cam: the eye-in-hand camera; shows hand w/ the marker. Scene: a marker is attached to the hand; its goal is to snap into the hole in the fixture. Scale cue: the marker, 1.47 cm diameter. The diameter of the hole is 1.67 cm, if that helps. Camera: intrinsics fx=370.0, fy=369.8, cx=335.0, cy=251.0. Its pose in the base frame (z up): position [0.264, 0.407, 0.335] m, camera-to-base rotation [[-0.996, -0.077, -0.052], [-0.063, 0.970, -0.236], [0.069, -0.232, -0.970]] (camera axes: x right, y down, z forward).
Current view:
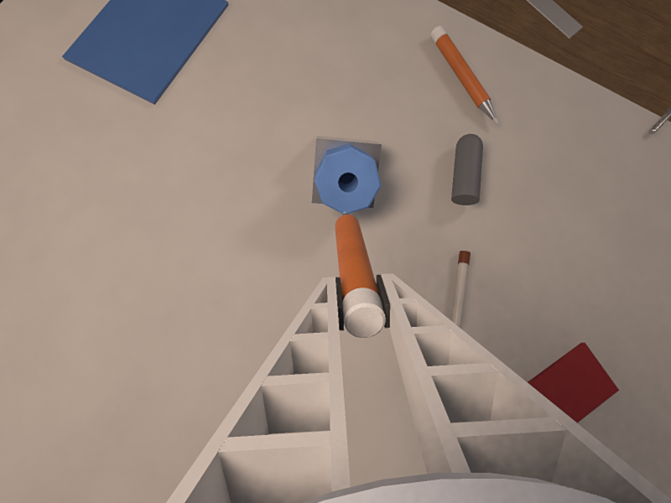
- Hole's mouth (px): (348, 182)
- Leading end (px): (344, 212)
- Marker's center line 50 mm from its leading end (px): (349, 241)
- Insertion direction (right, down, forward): [-0.02, -0.36, 0.93]
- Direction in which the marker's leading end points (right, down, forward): [-0.03, -0.40, 0.92]
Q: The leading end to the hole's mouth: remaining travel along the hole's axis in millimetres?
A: Can't tell exactly from nearly end-on: probably 57 to 90 mm. A side view would settle it.
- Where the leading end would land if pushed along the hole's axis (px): (340, 191)
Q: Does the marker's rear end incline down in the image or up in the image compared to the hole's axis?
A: Down
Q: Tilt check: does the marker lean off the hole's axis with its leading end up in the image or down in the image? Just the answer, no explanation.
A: Up
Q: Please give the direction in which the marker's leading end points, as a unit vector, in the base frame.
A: [0.02, -0.60, -0.80]
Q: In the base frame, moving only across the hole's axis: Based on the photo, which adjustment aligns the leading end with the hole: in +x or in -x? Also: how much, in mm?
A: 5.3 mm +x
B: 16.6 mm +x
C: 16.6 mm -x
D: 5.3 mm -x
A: D
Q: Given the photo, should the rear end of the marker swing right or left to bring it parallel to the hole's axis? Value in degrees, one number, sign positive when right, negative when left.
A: -1
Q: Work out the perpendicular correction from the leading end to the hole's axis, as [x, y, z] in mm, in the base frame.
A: [-5.3, -6.3, 4.3]
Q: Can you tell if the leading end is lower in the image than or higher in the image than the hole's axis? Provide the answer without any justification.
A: Lower
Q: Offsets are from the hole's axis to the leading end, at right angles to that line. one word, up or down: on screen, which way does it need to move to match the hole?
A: up
